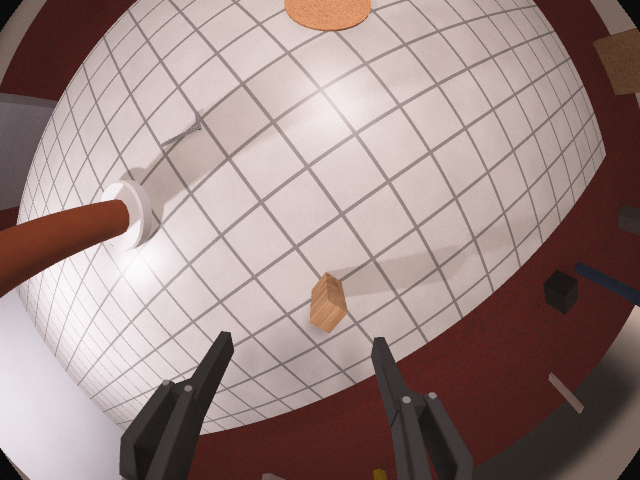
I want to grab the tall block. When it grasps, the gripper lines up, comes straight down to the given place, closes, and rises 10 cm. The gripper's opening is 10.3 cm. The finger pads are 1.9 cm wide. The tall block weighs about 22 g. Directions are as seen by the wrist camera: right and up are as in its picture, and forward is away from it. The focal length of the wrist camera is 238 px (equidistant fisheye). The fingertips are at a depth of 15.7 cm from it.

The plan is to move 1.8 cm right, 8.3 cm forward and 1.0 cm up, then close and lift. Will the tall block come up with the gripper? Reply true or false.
true

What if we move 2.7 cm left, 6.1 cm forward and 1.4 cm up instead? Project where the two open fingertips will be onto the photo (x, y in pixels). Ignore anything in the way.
(226, 301) and (331, 307)

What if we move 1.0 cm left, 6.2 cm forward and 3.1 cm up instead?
(242, 285) and (349, 289)

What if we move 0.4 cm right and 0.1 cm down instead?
(237, 344) and (377, 348)

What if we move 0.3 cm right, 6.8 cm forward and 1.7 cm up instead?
(257, 299) and (362, 302)
